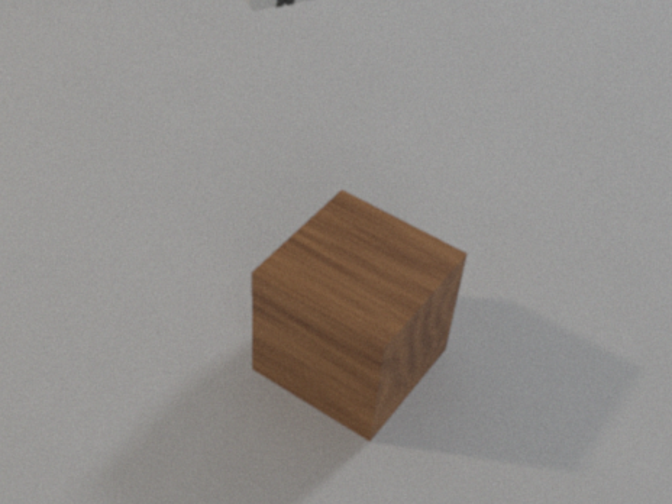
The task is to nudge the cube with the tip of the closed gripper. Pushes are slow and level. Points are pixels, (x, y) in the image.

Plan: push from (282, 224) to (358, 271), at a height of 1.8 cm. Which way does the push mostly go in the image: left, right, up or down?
right

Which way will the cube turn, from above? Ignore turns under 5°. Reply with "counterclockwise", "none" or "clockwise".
clockwise
